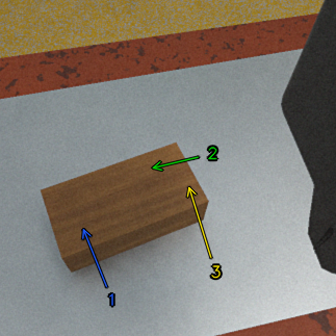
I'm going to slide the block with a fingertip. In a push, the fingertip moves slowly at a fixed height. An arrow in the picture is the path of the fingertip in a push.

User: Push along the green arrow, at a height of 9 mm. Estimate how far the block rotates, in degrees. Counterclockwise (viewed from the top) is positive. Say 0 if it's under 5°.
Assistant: 10
